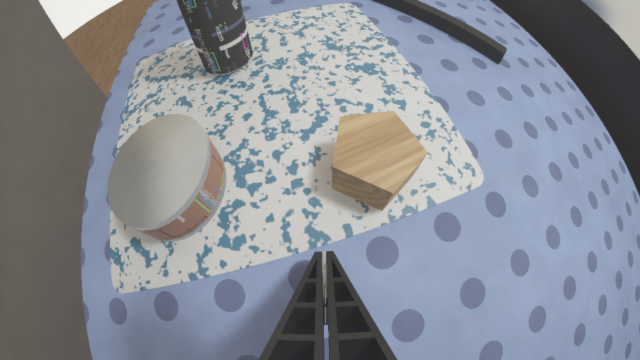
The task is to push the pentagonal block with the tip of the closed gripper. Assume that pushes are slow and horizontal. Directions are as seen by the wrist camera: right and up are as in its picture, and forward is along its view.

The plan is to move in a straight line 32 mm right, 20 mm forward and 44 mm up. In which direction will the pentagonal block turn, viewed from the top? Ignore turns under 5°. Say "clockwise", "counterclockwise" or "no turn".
counterclockwise
